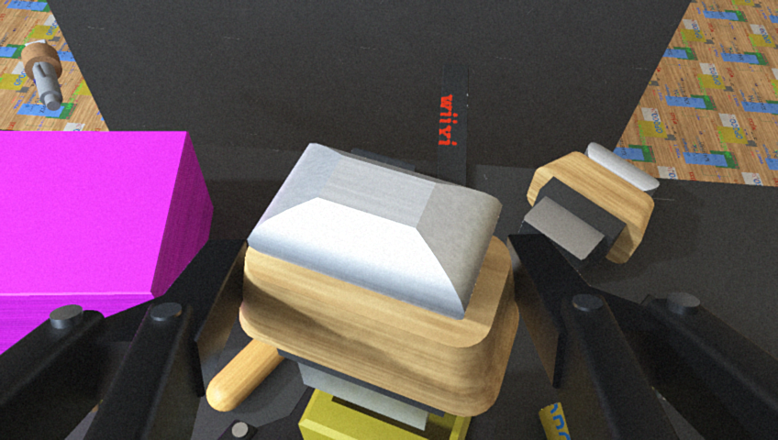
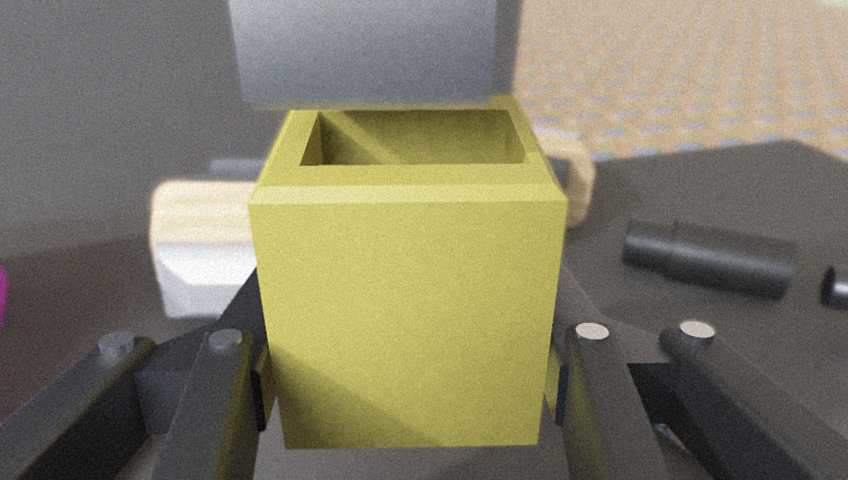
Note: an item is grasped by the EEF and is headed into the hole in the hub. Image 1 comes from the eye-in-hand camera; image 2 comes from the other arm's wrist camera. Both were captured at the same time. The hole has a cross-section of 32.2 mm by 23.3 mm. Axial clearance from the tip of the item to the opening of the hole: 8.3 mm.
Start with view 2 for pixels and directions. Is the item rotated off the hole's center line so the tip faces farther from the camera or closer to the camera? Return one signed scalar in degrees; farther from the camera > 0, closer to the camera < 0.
0.0
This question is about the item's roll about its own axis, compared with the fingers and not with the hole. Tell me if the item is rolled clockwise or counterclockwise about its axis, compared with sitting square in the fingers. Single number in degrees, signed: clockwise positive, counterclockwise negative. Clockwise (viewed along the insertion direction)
22.7
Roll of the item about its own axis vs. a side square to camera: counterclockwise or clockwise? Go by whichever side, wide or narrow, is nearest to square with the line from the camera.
Clockwise
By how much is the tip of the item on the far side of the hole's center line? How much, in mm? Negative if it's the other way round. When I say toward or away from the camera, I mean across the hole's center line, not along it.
-1.4
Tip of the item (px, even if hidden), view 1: [380, 367]
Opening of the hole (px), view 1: [403, 383]
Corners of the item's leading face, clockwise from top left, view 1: [343, 313], [448, 350], [421, 429], [308, 385]
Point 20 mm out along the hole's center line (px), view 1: [405, 351]
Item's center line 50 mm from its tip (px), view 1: [378, 263]
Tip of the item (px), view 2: [371, 85]
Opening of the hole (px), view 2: [414, 134]
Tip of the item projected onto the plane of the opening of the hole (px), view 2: [374, 138]
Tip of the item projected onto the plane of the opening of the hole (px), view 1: [380, 380]
